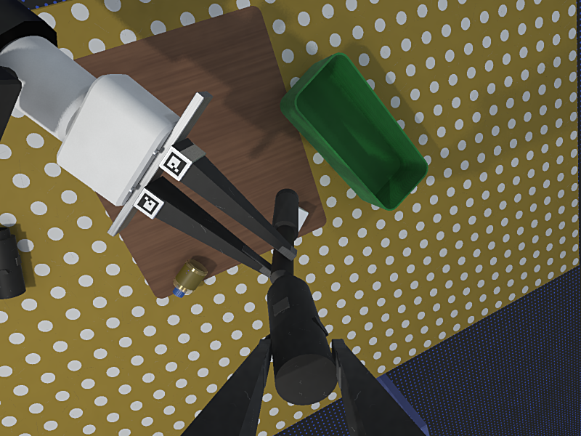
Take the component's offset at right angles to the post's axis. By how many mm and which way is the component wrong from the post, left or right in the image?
4 mm right
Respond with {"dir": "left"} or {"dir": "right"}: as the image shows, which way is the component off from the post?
{"dir": "right"}
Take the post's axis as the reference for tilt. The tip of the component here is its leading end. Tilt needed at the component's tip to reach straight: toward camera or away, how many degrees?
Toward, 12°
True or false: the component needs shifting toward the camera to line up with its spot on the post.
False
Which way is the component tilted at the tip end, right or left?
Left
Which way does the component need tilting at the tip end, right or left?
Right
